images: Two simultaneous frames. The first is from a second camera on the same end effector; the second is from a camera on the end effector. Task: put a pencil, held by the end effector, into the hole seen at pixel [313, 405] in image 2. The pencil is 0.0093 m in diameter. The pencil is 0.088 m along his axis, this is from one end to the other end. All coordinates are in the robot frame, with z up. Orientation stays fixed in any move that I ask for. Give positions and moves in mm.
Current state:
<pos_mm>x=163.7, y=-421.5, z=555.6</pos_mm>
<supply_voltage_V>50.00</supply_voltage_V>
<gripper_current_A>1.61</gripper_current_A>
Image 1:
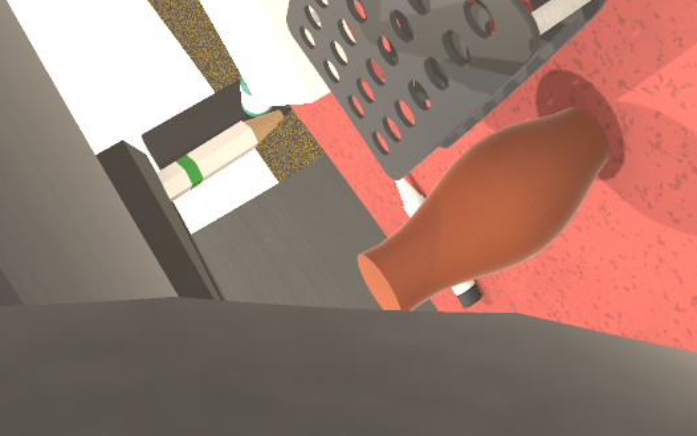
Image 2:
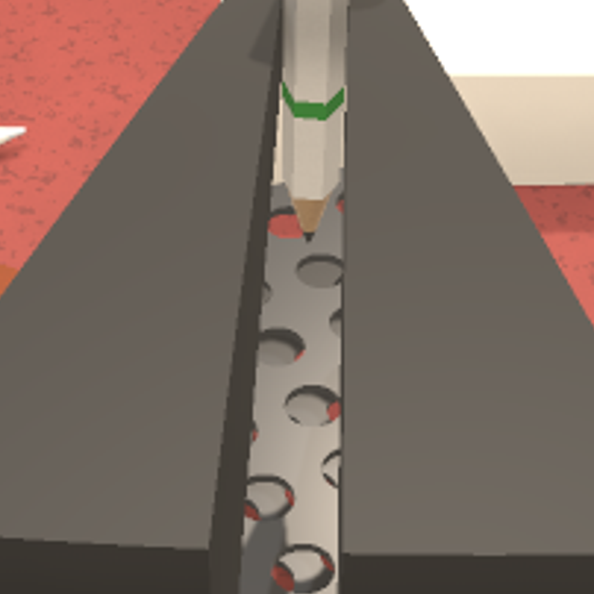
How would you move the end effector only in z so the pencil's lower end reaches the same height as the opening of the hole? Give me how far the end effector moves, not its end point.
x=0.0, y=0.0, z=-33.6
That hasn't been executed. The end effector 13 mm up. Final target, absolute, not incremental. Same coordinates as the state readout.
x=163.7, y=-421.5, z=568.6
